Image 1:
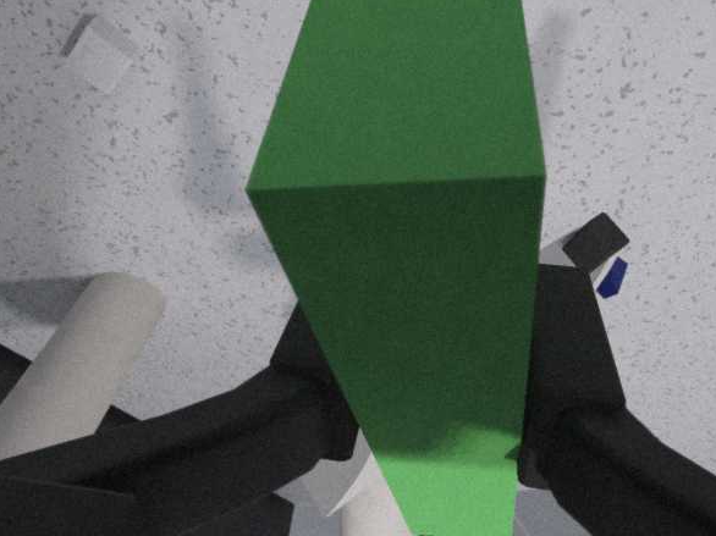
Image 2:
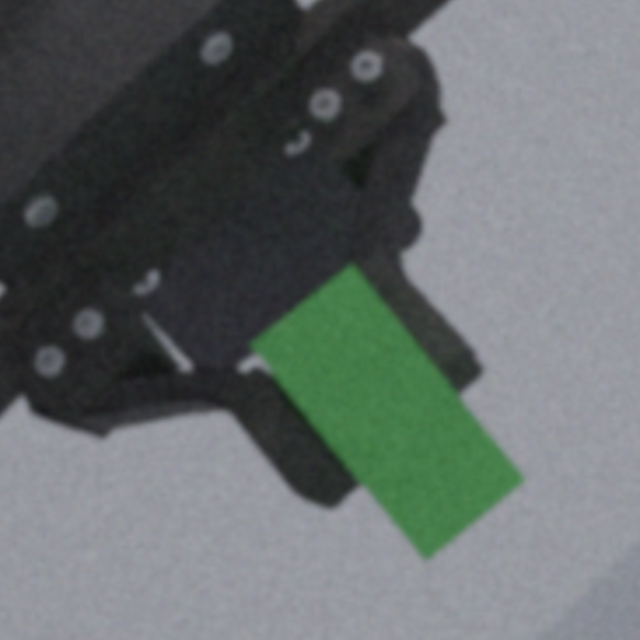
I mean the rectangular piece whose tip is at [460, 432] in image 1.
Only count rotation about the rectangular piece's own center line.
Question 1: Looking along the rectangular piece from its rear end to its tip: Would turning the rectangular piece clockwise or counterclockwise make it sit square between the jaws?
Clockwise
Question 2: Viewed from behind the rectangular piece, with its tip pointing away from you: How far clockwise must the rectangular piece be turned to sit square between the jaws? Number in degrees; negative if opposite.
3
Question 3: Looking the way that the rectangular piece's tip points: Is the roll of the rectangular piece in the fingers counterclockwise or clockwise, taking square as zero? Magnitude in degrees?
3 deg counterclockwise
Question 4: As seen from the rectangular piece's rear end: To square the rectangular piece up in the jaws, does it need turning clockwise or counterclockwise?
Clockwise
